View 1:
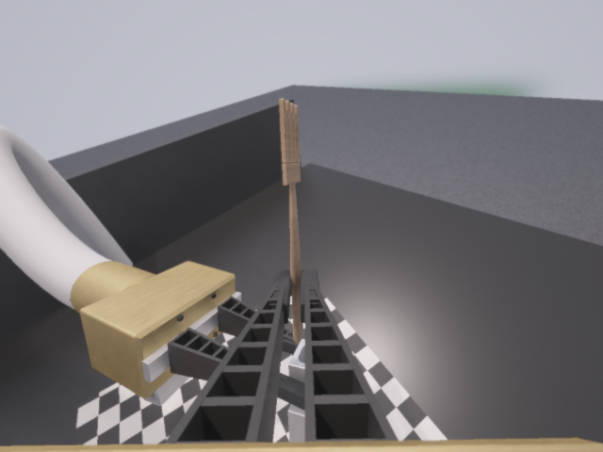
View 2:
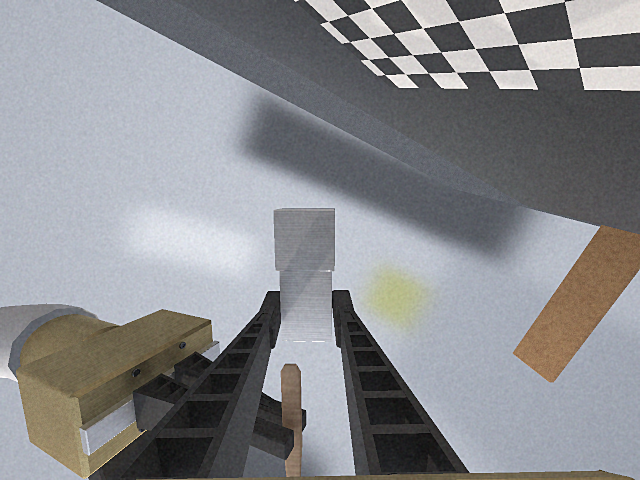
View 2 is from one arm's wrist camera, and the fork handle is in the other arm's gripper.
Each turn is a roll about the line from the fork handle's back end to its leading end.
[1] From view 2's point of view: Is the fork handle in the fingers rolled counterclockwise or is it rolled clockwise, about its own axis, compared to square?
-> Counterclockwise

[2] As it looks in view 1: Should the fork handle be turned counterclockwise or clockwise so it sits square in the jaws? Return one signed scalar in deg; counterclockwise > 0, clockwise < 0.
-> +20

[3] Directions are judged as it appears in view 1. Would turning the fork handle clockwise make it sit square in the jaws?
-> No

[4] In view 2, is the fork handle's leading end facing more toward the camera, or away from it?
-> Toward
